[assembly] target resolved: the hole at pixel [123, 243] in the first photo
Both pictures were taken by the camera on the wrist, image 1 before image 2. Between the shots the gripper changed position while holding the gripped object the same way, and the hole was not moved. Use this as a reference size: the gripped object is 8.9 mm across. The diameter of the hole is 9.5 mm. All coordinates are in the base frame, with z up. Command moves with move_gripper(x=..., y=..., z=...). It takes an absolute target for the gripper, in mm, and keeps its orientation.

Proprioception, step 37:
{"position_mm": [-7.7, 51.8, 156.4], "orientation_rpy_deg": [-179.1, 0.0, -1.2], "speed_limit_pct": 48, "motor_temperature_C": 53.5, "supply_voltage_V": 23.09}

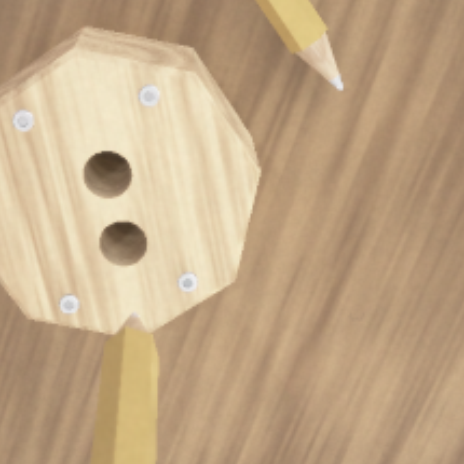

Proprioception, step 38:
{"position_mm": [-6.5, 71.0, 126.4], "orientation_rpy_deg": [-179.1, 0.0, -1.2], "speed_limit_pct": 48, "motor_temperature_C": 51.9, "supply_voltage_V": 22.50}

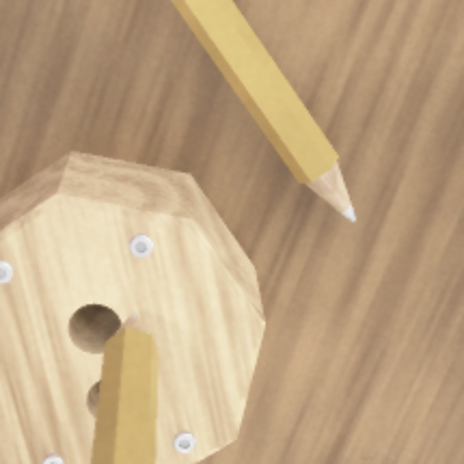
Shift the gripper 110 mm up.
move_gripper(x=-6.5, y=71.0, z=236.4)
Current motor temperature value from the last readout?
51.9 C
